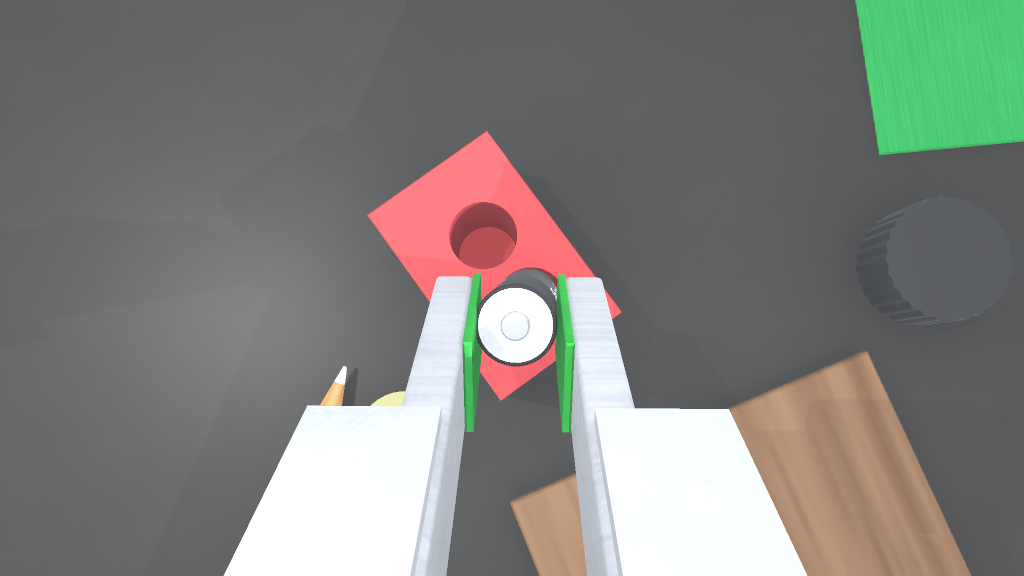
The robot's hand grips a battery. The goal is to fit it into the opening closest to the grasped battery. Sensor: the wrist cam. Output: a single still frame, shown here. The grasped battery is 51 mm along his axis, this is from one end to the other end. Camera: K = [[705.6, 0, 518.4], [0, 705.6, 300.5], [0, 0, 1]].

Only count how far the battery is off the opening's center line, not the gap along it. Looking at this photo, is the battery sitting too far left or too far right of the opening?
It's sitting too far left.
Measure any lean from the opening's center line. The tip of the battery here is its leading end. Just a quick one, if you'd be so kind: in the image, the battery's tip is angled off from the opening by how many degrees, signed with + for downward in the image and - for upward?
-11.3°
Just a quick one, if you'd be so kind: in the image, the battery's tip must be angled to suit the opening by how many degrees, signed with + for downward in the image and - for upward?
+11.3°
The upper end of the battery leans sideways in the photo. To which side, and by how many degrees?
Left, 3.5°
